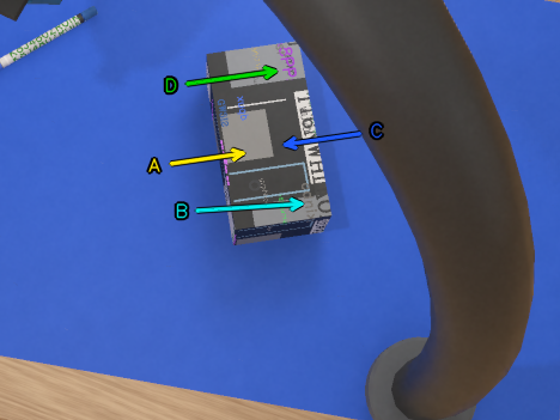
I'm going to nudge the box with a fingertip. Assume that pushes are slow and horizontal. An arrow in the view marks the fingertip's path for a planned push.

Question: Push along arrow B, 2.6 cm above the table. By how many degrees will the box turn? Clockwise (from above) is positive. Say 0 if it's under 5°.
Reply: -44
